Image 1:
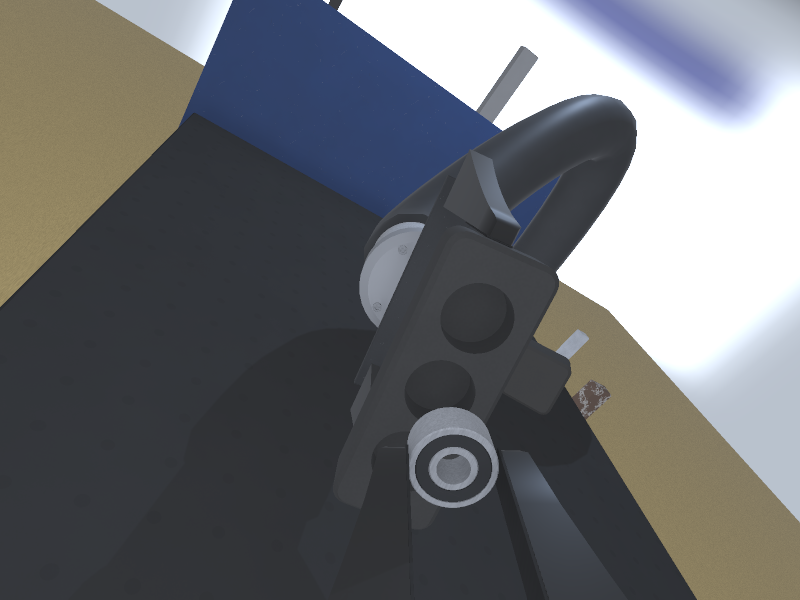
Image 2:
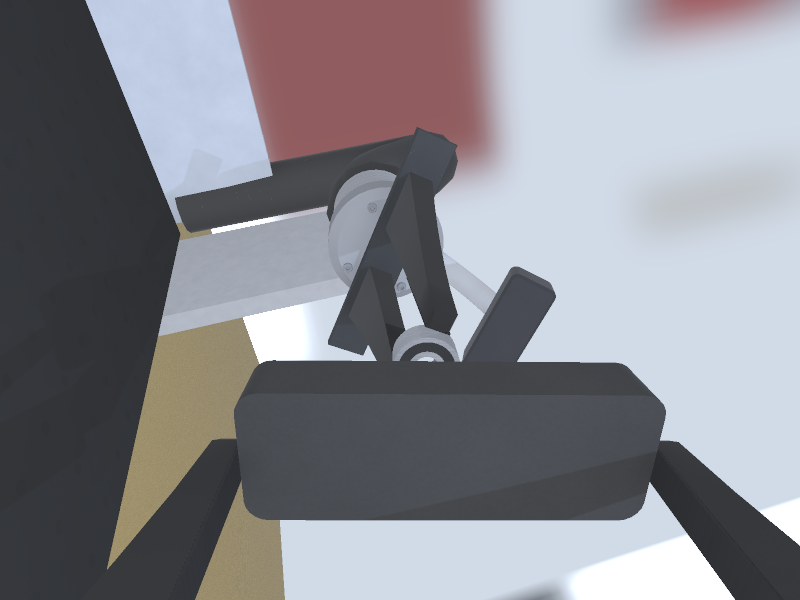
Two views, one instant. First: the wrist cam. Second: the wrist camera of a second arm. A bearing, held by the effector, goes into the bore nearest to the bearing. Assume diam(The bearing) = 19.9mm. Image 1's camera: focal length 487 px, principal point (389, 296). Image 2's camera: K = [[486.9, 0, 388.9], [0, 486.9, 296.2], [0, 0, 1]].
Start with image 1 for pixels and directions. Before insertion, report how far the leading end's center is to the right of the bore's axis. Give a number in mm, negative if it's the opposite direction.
-0.4

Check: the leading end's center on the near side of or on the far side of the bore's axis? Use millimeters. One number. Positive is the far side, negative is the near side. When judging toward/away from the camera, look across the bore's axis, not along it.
1.9

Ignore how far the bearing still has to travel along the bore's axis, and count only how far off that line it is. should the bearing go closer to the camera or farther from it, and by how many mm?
closer to the camera, 1.9 mm
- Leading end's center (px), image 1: (449, 445)
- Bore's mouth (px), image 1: (439, 393)
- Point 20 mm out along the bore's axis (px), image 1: (447, 429)
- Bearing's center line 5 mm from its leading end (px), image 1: (451, 457)
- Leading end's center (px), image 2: (426, 368)
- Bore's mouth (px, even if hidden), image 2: (441, 418)
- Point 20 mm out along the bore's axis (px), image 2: (434, 378)
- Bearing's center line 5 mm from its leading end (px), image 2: (425, 360)
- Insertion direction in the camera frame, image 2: [0.01, 0.35, -0.94]
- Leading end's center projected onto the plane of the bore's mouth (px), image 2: (434, 416)
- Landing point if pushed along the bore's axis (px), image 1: (439, 399)
